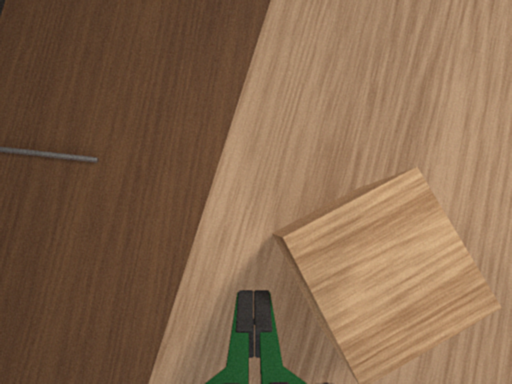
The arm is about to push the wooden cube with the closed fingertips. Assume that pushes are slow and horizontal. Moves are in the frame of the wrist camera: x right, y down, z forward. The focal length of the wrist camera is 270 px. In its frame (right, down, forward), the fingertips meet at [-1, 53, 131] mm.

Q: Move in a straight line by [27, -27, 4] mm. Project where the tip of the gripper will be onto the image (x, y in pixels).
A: [307, 245]

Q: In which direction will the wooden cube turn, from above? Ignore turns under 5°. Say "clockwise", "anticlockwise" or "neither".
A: clockwise

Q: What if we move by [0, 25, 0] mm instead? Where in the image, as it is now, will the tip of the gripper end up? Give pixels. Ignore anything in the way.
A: [253, 353]

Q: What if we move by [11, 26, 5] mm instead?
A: [276, 350]

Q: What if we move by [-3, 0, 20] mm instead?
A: [249, 288]

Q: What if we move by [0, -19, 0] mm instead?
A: [253, 264]

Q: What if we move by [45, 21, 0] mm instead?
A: [347, 344]

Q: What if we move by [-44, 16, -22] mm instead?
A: [142, 365]

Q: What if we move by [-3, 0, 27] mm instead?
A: [249, 283]
